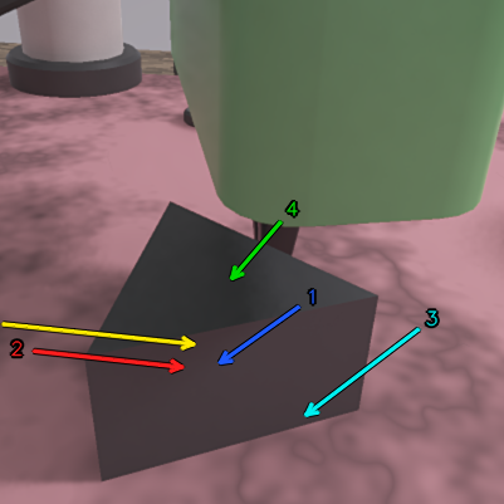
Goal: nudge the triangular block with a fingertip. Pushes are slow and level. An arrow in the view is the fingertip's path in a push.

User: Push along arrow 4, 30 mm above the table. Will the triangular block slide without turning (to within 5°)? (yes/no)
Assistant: yes
